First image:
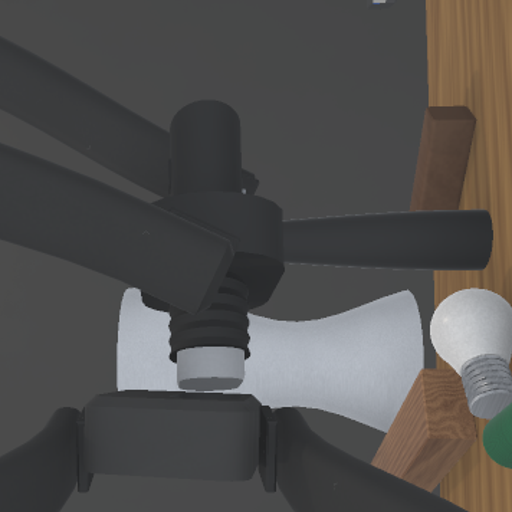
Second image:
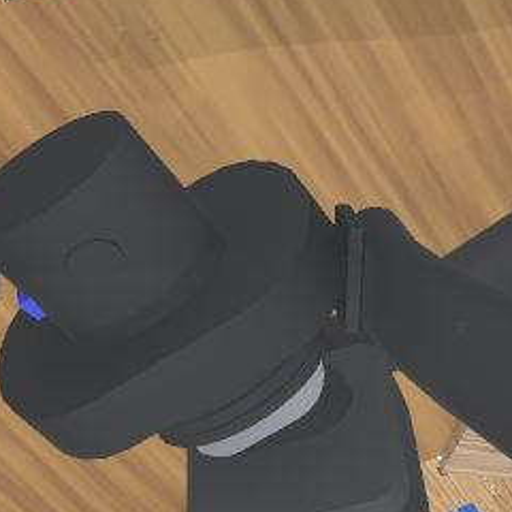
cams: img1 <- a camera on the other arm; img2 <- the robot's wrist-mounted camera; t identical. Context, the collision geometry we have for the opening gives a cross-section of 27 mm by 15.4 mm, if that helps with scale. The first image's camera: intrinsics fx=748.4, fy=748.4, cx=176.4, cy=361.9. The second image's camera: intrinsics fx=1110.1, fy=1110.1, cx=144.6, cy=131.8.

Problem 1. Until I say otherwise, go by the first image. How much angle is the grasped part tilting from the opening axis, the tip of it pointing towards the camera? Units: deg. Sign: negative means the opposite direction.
9
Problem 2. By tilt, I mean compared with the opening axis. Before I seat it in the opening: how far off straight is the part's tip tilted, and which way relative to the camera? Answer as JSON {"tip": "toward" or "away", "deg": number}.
{"tip": "toward", "deg": 9}
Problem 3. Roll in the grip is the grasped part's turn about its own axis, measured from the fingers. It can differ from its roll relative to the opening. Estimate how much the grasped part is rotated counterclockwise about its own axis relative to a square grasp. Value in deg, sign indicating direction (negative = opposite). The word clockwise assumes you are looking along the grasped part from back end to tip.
12
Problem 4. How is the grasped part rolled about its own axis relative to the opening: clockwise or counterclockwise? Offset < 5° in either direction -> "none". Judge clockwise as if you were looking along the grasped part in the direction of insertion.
counterclockwise
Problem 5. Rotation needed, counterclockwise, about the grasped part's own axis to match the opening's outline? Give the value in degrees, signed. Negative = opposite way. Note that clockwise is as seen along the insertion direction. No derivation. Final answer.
-10
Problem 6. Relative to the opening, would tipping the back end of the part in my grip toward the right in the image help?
Yes
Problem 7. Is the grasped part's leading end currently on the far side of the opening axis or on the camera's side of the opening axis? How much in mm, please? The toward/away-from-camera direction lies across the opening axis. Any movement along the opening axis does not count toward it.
3 mm to the far side
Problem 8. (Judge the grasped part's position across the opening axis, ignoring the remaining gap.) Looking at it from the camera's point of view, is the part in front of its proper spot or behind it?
behind
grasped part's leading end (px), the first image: [209, 384]
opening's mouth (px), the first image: [207, 395]
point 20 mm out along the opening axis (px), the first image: [210, 308]
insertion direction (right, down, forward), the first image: [-0.03, 1.00, 0.01]
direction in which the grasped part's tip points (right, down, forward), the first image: [0.01, 0.99, -0.15]
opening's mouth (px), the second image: [277, 408]
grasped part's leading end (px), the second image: [258, 403]
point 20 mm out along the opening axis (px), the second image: [235, 332]
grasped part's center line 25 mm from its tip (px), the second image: [181, 322]
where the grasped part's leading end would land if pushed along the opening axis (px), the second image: [263, 411]
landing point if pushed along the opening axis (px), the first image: [209, 395]
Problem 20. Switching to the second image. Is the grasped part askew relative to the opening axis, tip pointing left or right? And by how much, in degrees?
10° right
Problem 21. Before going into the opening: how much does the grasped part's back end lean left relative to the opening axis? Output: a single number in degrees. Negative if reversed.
10
